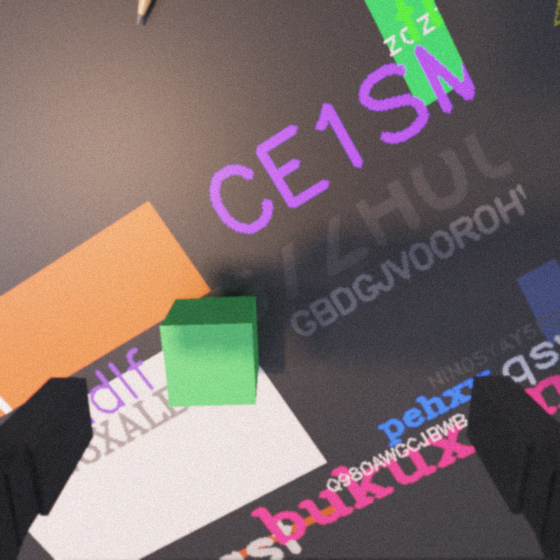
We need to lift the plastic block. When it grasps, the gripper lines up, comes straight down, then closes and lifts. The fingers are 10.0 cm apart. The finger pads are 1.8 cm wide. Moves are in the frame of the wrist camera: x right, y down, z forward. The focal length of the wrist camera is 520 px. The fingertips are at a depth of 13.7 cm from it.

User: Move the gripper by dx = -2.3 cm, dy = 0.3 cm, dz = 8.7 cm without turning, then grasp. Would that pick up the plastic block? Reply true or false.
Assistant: true
